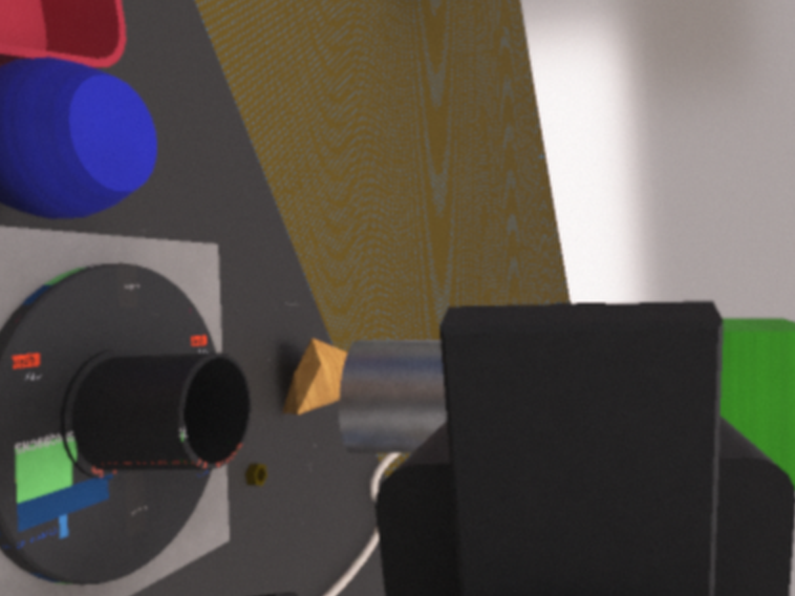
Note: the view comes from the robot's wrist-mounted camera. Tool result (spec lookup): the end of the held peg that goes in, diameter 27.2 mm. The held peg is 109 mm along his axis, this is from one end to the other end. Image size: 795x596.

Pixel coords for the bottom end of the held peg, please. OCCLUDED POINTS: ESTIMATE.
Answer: (356, 396)
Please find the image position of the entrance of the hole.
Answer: (218, 410)
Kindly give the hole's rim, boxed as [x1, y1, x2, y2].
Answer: [183, 357, 249, 463]
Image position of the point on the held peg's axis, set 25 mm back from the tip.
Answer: (459, 396)
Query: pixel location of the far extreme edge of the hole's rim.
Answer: (249, 408)
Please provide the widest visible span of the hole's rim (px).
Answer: 107
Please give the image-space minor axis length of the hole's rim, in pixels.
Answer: 64
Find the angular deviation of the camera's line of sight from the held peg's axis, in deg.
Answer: 74
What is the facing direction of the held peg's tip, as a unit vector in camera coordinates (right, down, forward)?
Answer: [-1.00, 0.00, 0.01]
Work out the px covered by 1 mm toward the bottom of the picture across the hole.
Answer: 3.9
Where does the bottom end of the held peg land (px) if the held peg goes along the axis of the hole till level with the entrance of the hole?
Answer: (200, 401)
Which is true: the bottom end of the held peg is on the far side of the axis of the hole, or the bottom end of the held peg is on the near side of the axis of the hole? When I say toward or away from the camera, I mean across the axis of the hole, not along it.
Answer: Near side
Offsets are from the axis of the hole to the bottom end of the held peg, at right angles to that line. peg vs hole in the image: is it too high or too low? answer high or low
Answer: high
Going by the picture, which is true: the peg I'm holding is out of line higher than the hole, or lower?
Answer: higher
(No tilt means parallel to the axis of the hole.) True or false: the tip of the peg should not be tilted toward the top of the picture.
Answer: True
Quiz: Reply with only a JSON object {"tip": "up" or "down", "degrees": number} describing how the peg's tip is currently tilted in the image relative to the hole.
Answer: {"tip": "up", "degrees": 2}
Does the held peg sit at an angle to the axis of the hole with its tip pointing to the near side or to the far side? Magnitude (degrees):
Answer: 9° to the near side
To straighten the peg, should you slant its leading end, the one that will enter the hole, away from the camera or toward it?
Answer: away
